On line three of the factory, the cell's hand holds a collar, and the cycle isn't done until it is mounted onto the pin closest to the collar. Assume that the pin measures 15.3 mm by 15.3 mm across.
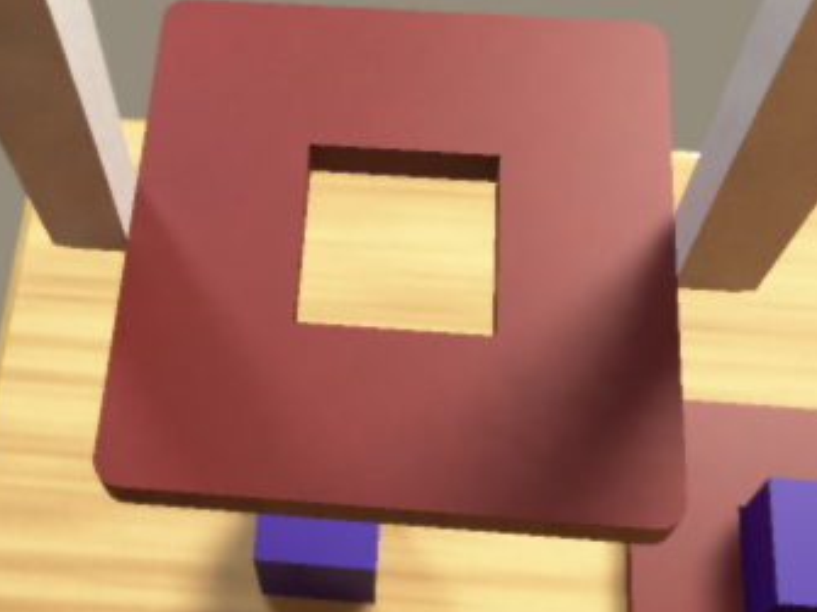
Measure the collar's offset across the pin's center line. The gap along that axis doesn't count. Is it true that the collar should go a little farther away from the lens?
No
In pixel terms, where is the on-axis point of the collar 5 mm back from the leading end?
(399, 236)
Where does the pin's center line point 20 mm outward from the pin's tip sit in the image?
(315, 455)
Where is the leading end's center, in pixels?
(397, 261)
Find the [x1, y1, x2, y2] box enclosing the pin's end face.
[252, 438, 383, 569]
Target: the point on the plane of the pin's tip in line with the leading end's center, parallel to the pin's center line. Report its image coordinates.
(384, 487)
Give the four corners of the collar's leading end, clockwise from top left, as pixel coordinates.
(171, 27), (656, 53), (676, 548), (98, 502)
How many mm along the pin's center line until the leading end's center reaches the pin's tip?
69.3 mm
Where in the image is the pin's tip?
(319, 502)
